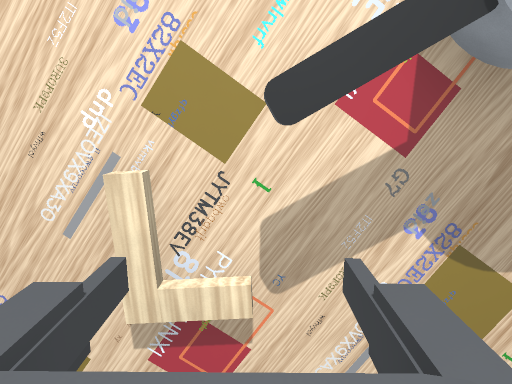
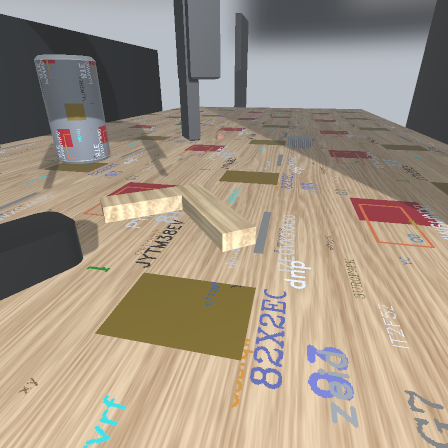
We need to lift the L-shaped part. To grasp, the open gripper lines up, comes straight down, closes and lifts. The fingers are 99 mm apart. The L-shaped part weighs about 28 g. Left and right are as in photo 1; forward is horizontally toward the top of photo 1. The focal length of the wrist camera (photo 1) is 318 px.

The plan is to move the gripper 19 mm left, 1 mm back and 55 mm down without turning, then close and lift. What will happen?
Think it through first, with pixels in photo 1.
Open fingertips: (132, 235) and (289, 236)
Their height above the table: 7 mm
Way in: a finger hits the L-shaped part at (118, 226).
Answer: A finger hits the L-shaped part on the way in.
